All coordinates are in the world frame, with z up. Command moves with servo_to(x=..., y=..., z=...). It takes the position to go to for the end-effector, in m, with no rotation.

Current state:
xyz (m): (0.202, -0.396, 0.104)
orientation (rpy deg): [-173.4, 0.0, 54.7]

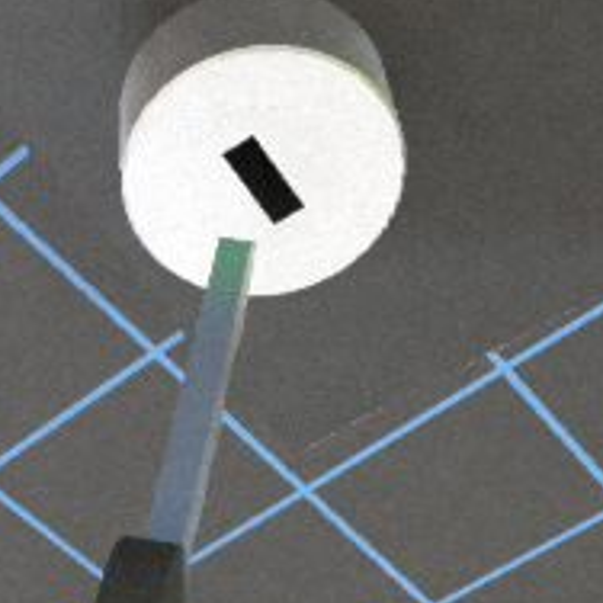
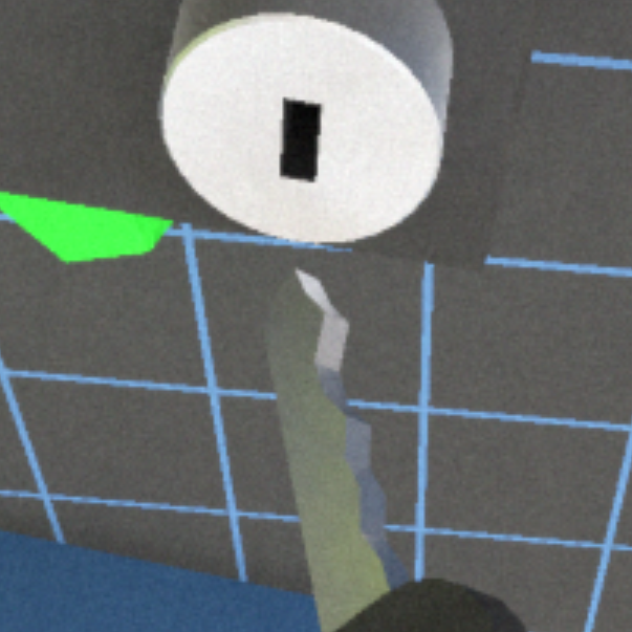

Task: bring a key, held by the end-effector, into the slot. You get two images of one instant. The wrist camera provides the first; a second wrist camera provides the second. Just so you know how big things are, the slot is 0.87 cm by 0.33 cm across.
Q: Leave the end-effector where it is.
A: servo_to(x=0.202, y=-0.396, z=0.104)
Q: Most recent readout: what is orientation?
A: [-173.4, 0.0, 54.7]
